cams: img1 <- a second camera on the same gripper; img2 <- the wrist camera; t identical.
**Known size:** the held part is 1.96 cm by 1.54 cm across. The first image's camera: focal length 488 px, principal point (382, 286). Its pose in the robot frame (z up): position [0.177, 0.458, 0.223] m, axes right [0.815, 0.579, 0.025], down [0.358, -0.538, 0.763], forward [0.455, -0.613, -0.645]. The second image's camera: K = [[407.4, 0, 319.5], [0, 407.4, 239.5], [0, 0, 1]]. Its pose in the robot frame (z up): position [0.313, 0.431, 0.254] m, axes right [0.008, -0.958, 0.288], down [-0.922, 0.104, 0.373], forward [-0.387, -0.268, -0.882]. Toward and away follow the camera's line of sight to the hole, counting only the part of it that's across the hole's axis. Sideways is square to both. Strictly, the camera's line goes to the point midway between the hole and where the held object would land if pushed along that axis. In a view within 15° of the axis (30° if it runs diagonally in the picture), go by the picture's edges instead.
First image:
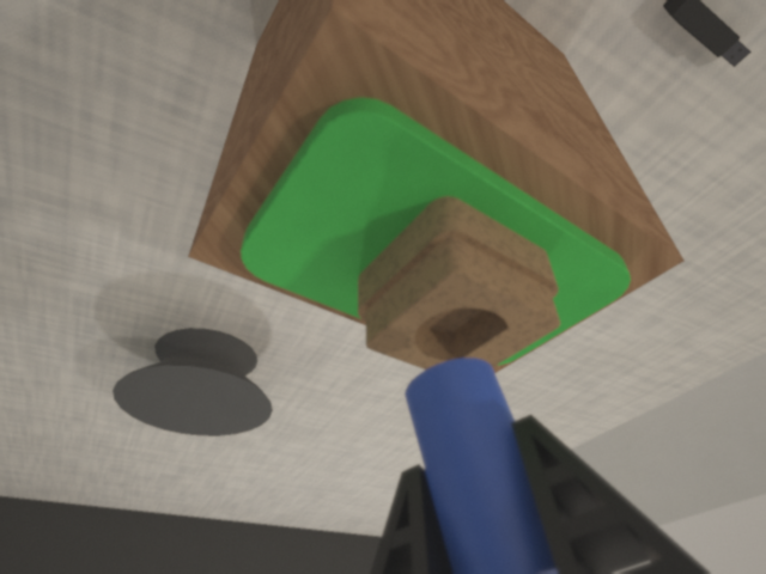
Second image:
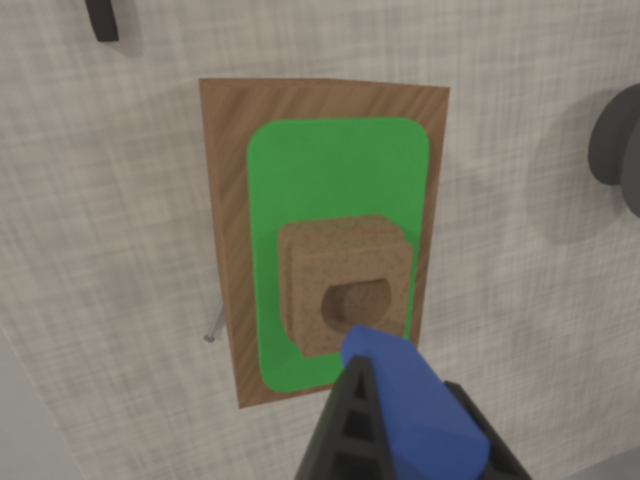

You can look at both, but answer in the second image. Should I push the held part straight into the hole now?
No. Tilt the held part's rear end 11 deg away from the camera, pivoting on its tip. Twist it 23 deg counterclockwise, as seen from its rear end. Shift the held part 3 mm right and 5 mm toward the camera. Then slide it straight in.
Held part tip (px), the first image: (449, 384)
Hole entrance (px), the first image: (461, 336)
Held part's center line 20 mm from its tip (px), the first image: (481, 476)
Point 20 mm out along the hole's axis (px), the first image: (473, 414)
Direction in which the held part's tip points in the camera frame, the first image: [-0.21, -0.73, 0.65]
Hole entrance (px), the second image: (357, 302)
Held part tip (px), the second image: (375, 350)
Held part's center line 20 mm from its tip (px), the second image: (402, 395)
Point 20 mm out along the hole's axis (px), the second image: (386, 343)
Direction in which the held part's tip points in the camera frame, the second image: [-0.16, -0.25, 0.95]
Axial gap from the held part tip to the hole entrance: 15 mm
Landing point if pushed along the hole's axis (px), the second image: (355, 320)
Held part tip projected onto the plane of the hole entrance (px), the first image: (442, 328)
